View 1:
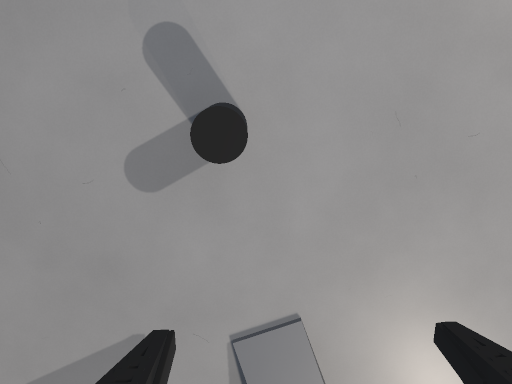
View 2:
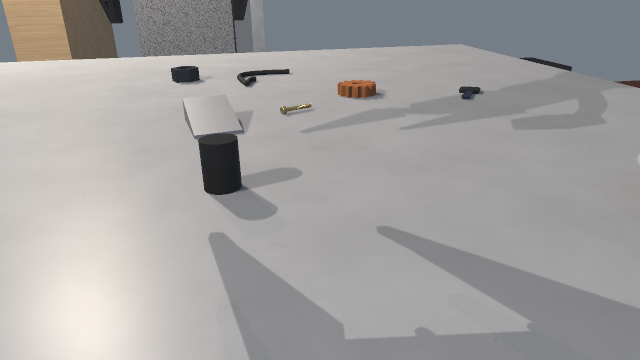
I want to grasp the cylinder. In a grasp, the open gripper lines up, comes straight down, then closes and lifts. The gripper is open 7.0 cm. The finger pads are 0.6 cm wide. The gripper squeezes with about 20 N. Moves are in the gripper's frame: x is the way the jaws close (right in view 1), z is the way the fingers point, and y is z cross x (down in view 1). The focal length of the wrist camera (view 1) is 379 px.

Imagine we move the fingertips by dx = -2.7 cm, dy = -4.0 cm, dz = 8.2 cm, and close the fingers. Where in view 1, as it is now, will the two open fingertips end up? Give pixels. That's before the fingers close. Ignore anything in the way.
(141, 145) and (297, 143)

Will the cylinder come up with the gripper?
Yes.

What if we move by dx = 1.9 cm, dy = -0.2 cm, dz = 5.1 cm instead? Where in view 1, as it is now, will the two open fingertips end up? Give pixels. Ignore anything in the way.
(245, 249) and (419, 245)

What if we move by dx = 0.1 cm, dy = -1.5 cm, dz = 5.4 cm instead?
(199, 218) and (375, 214)

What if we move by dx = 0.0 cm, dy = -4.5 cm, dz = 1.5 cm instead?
(172, 163) and (426, 159)
